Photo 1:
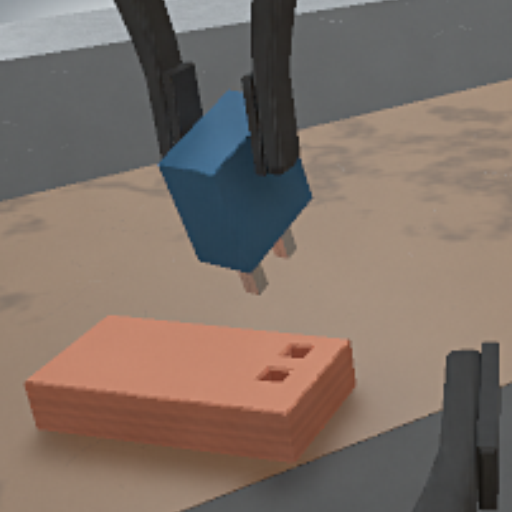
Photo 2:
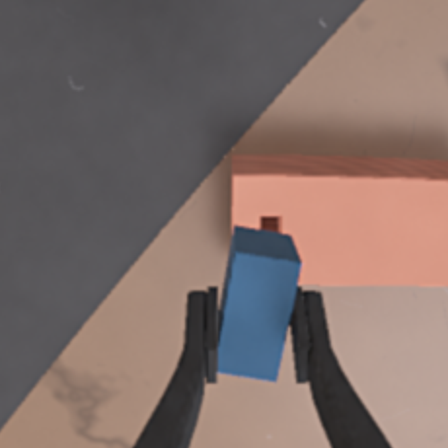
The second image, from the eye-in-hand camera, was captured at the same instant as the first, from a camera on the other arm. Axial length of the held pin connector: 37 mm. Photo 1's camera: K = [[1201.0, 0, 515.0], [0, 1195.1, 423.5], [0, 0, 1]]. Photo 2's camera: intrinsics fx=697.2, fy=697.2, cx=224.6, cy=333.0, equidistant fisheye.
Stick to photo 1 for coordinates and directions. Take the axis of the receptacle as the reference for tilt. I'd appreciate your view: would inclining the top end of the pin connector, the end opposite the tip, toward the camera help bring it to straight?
No
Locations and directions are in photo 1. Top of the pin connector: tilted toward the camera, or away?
Toward
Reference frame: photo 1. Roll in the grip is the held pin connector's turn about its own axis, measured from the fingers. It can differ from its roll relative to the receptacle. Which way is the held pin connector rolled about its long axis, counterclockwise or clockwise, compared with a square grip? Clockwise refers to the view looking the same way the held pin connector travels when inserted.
clockwise
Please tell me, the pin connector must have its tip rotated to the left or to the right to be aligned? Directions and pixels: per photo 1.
To the left.
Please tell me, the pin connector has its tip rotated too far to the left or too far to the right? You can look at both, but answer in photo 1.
Too far to the right.
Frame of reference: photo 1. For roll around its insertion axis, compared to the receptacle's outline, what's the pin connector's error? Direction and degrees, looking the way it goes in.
Clockwise 10°
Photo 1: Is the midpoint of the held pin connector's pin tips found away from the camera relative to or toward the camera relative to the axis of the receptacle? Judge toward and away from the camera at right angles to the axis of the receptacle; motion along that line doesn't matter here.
toward
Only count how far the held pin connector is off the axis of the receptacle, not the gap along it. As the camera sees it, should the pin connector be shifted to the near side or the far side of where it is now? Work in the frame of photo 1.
the far side
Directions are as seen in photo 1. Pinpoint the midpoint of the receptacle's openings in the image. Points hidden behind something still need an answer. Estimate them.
(285, 362)
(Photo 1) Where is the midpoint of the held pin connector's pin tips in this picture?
(271, 270)
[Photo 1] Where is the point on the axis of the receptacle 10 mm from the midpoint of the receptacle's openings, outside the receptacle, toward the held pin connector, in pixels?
(279, 324)
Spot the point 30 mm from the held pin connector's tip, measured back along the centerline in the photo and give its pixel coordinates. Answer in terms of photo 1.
(231, 158)
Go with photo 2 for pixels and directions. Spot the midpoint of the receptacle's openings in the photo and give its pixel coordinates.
(269, 243)
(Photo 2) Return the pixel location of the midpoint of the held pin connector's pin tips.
(251, 269)
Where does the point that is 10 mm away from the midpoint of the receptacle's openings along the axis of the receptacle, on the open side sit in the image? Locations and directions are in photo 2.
(271, 262)
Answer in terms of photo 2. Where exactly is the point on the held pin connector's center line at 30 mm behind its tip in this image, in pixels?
(255, 308)
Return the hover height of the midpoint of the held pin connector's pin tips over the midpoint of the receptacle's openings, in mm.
29 mm
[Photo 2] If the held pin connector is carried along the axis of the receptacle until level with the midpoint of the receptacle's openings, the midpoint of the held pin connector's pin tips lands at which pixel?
(247, 210)
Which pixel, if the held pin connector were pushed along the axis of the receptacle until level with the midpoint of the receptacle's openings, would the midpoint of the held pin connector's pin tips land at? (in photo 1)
(290, 386)
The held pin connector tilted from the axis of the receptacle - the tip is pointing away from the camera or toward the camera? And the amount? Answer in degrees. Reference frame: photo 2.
away, 18°
